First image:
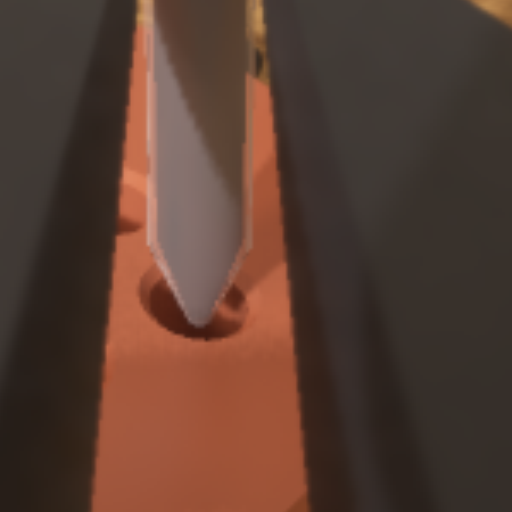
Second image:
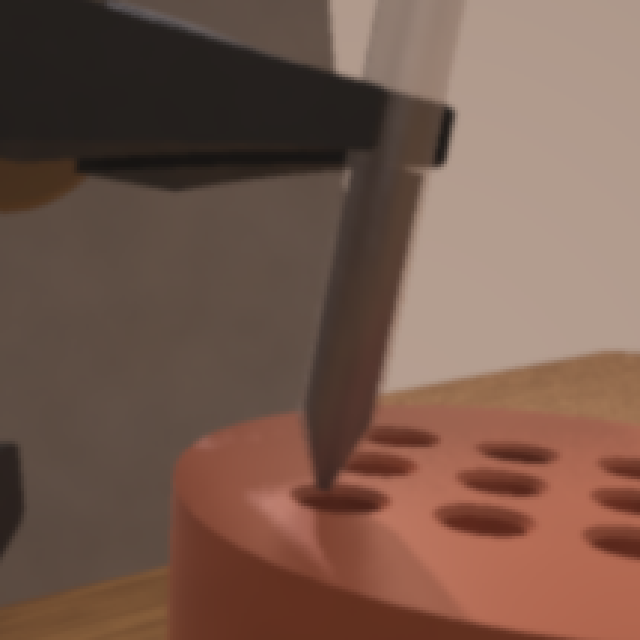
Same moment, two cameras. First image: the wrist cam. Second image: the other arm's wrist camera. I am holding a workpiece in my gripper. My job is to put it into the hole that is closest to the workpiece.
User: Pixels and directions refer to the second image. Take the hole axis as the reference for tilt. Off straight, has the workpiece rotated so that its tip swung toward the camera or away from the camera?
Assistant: Toward the camera
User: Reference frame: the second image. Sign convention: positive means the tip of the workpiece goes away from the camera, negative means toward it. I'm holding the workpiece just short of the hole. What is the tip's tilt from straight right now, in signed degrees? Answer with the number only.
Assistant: -3
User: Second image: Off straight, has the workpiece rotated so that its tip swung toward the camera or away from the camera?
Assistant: Toward the camera
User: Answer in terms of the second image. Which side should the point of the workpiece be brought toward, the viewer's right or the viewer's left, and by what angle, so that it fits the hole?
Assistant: The viewer's right, 7°
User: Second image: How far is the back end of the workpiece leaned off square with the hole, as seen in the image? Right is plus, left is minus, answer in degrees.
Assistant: 7°
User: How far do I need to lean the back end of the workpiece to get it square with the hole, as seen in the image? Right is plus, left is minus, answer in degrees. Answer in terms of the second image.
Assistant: -7°
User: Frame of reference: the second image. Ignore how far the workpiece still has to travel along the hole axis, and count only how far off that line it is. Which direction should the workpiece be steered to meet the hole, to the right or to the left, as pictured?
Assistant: It should be steered to the right.
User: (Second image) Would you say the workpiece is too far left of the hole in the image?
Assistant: Yes
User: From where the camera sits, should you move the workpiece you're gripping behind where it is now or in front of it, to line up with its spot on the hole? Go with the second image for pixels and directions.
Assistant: In front
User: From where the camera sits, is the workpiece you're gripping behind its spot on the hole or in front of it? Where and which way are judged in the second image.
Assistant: Behind
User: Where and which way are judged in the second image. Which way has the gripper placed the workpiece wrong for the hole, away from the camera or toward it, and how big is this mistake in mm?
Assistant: Away from the camera, 3.8 mm.
